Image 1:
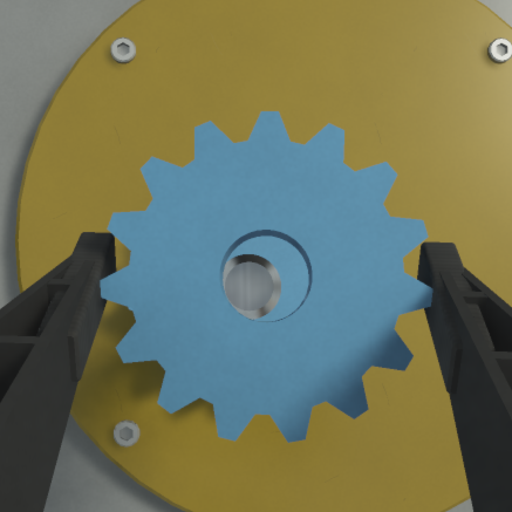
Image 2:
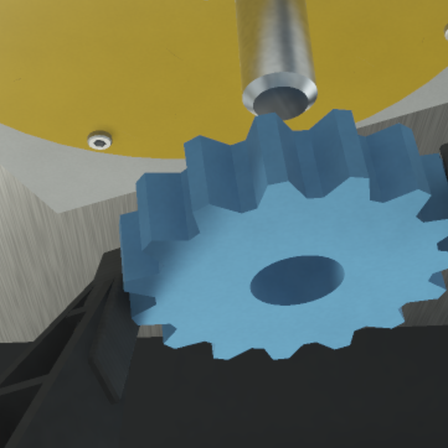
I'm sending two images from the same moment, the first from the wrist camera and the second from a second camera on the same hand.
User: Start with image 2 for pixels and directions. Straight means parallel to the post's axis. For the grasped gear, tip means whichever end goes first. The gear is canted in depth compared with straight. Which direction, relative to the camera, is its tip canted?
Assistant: Away from the camera

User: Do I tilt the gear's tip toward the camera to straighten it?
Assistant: Yes.

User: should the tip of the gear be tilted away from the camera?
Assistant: no

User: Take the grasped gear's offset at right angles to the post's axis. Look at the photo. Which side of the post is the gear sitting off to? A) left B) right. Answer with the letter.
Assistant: A

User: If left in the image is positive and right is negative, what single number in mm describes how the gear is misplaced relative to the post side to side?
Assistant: +1.1 mm

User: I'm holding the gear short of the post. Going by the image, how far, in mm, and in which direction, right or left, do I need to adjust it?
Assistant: 1.1 mm, right

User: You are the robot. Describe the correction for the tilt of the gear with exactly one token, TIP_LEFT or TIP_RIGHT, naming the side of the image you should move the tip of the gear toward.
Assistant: TIP_RIGHT

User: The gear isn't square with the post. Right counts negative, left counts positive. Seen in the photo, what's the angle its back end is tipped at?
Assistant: -4°

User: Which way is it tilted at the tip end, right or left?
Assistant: left
